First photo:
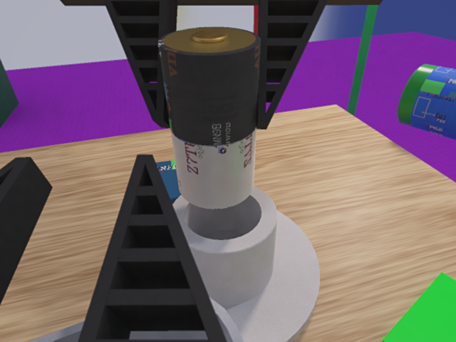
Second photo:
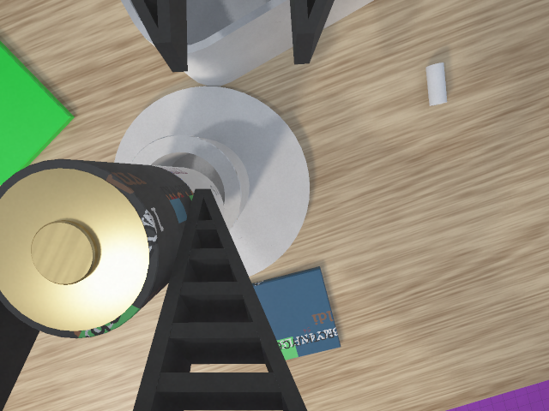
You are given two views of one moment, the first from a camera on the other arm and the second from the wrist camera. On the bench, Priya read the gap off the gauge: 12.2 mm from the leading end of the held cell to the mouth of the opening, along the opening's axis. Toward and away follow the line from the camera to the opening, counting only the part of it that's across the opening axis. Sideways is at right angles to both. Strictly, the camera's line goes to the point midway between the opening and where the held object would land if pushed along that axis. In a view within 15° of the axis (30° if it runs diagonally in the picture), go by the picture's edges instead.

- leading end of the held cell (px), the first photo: (216, 183)
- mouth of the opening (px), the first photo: (222, 211)
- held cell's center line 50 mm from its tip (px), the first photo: (211, 71)
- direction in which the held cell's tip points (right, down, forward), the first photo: [0.01, 0.79, 0.61]
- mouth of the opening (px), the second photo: (182, 195)
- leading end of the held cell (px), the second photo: (180, 211)
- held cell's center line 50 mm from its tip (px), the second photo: (102, 239)
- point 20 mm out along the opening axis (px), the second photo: (164, 202)
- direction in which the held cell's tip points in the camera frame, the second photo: [0.03, -0.10, 0.99]
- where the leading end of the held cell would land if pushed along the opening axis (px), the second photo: (190, 206)
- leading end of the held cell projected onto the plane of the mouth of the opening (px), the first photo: (217, 204)
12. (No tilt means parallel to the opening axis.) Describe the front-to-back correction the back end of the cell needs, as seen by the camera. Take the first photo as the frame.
Leaning away from the camera
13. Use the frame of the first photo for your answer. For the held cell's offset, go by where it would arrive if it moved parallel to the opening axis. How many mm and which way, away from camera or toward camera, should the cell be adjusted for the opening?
4.9 mm toward the camera.
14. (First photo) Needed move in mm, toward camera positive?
4.9 mm
